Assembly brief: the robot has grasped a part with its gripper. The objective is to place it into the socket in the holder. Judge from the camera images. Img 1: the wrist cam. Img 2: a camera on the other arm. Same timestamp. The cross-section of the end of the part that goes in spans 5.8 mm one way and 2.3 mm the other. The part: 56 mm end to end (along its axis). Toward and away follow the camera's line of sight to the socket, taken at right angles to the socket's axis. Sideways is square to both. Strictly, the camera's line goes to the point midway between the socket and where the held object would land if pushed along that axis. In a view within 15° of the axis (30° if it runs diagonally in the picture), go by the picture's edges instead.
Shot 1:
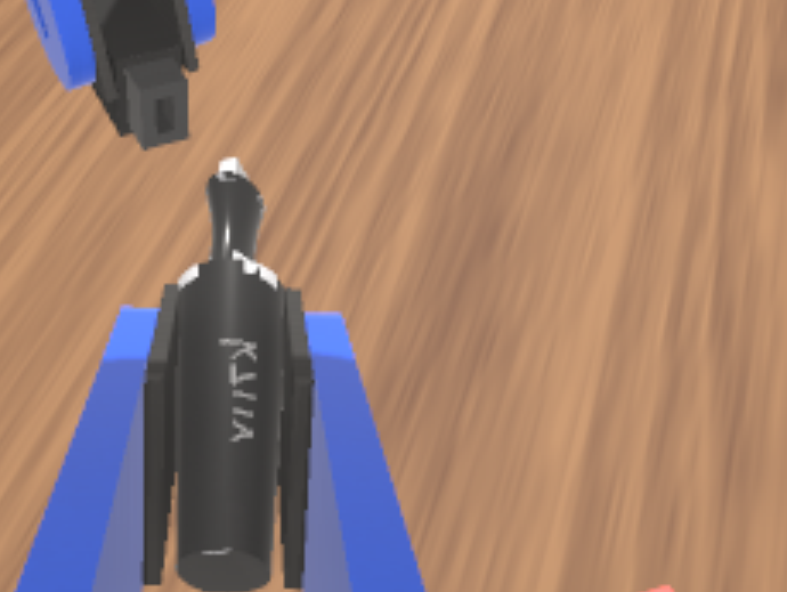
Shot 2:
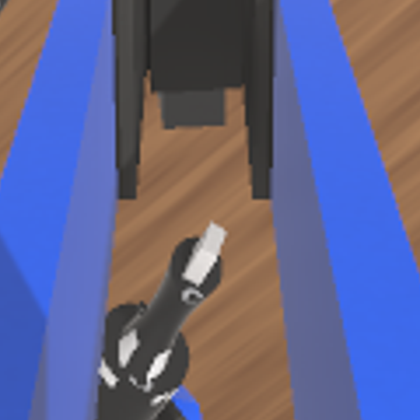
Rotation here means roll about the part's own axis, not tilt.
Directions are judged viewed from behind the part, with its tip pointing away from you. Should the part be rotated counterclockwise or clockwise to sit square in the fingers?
Clockwise
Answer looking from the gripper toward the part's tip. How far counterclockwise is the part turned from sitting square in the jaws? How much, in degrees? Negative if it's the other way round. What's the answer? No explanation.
22
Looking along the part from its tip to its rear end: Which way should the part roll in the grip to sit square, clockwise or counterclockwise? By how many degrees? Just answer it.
Counterclockwise, 22°
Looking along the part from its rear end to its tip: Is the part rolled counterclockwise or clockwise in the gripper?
Counterclockwise
